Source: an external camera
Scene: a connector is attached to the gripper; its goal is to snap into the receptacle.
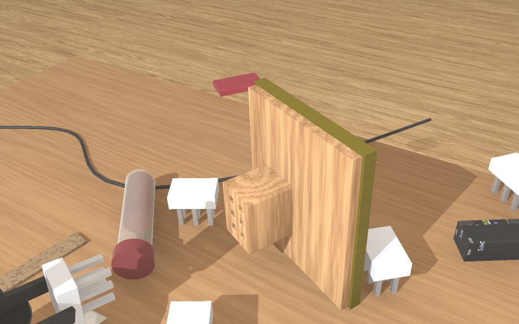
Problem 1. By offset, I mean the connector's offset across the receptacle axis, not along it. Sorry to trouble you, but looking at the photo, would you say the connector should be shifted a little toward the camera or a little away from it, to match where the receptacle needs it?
toward
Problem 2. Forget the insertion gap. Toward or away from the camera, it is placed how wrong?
Too far away from the camera
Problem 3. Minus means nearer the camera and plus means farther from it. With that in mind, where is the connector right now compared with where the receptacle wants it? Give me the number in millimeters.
+3.8 mm
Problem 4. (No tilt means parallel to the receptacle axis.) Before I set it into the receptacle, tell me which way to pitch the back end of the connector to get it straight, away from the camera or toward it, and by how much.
Away from the camera by 4°
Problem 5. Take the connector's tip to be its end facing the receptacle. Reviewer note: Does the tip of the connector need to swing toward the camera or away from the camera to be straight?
The tip needs to swing 4° toward the camera.
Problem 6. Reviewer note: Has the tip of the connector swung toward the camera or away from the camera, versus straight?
The tip has swung 4° away from the camera.
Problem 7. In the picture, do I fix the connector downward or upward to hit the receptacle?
Fix it upward in the picture.
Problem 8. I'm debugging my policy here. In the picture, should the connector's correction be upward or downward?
Upward
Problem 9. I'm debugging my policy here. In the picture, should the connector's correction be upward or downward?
Upward
